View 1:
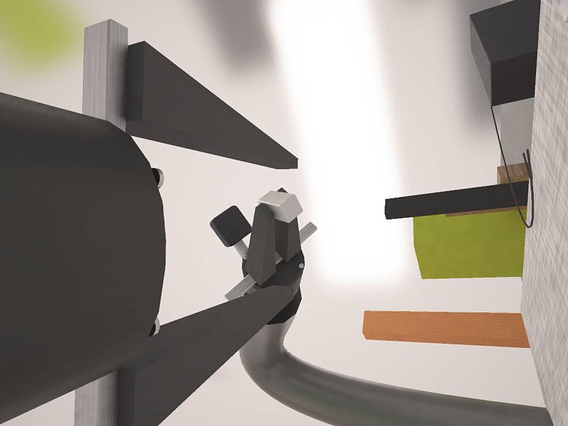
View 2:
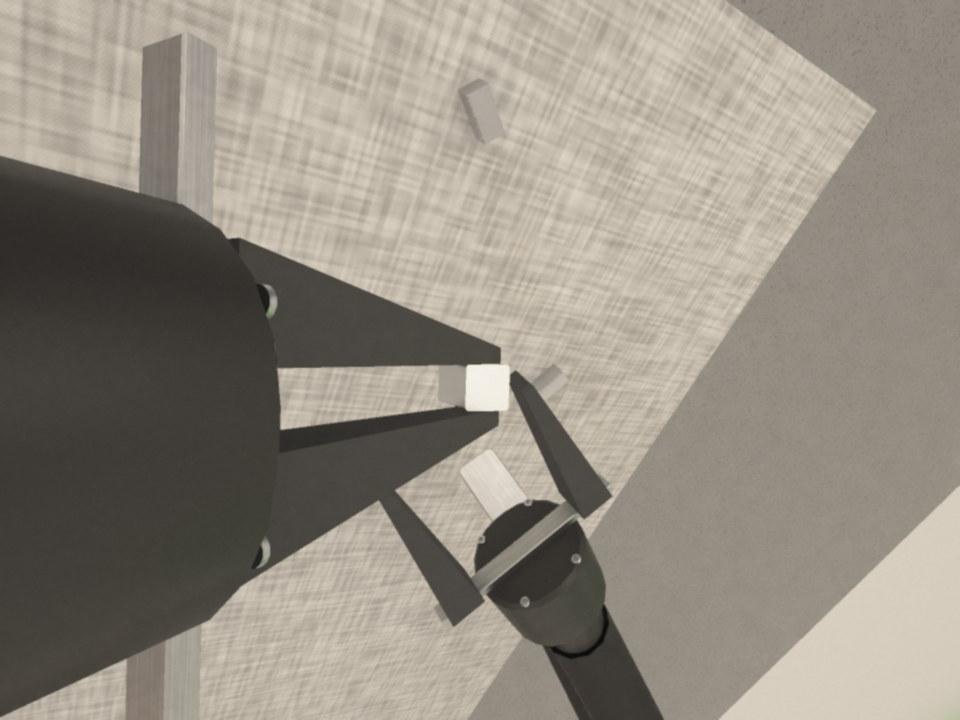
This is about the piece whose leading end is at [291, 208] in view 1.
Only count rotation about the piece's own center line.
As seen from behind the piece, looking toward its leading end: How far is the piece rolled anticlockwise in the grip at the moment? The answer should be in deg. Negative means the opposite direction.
0
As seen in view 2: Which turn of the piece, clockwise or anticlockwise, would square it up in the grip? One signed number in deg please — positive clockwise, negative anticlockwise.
0
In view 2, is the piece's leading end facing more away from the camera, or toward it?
away
